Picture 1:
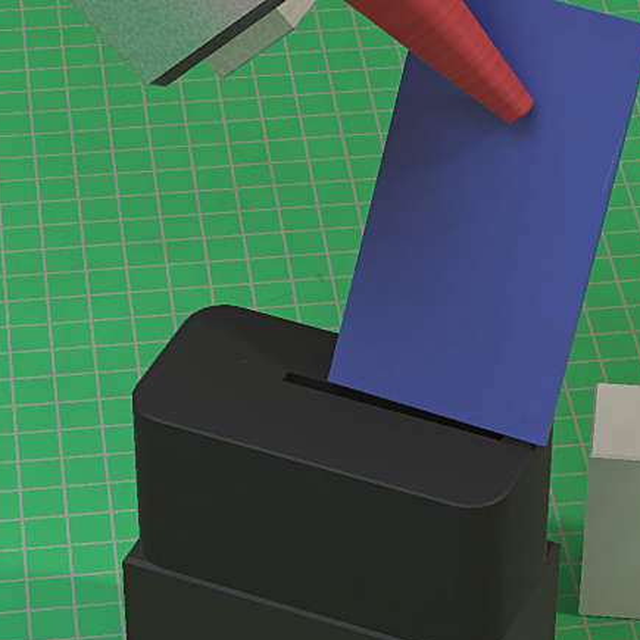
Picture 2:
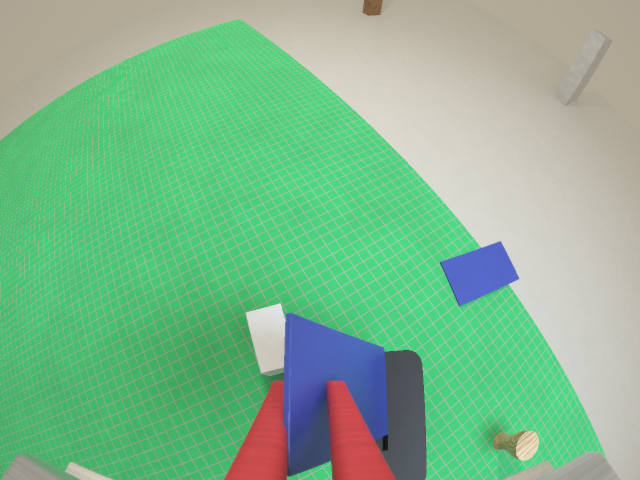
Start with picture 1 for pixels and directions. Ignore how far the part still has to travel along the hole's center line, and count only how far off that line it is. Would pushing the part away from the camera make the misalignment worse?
No
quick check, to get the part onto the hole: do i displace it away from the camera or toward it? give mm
away from the camera, 3.6 mm
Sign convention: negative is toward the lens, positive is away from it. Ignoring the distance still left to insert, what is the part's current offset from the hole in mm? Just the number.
-3.6
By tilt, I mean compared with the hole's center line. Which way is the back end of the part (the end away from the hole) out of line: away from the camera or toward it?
Away from the camera
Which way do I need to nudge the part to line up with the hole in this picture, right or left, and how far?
Left, 8.7 mm
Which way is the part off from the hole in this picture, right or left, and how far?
Right, 8.7 mm
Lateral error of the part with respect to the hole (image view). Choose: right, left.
Right
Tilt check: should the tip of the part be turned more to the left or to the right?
right
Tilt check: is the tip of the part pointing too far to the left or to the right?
left
